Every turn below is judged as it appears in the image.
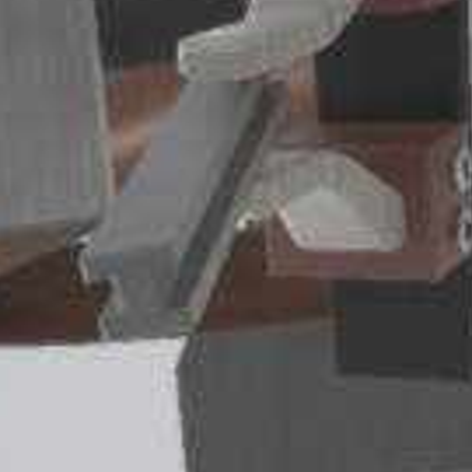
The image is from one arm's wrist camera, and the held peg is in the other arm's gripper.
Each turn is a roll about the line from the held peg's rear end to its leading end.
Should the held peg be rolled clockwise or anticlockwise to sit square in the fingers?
Clockwise

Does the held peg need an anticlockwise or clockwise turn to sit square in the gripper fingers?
Clockwise
